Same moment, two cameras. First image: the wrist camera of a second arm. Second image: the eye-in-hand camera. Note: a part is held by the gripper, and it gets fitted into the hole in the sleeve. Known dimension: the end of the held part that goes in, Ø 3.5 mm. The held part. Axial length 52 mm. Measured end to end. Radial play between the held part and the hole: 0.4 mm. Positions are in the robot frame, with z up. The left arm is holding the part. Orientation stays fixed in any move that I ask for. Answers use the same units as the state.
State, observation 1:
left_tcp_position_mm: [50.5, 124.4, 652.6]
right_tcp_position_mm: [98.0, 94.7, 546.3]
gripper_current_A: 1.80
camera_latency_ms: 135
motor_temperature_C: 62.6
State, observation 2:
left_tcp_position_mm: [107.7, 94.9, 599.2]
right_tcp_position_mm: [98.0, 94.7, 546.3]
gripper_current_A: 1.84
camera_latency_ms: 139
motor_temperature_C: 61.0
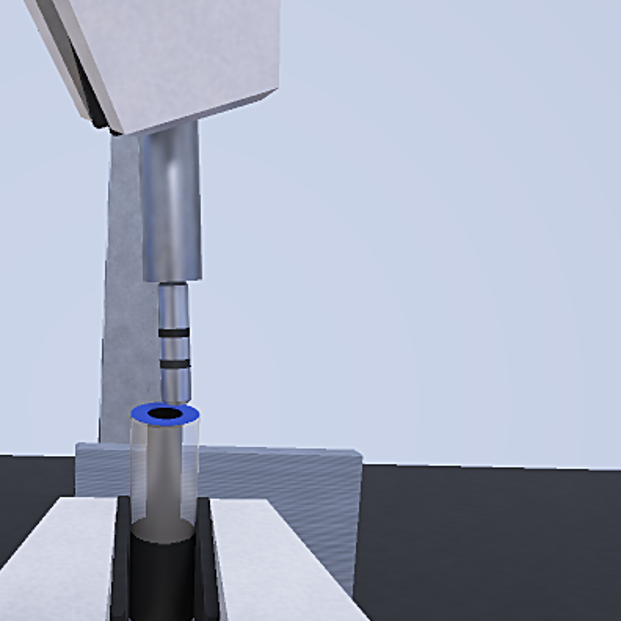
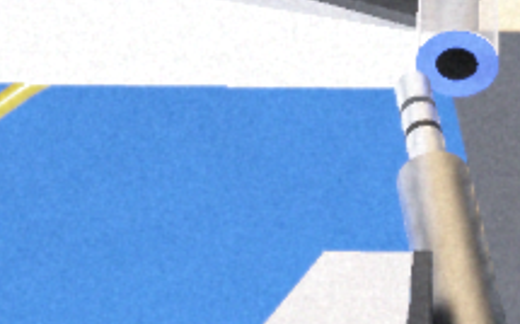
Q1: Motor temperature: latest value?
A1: 61.0 C
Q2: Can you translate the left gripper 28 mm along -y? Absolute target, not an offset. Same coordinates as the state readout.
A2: [107.7, 66.9, 599.2]
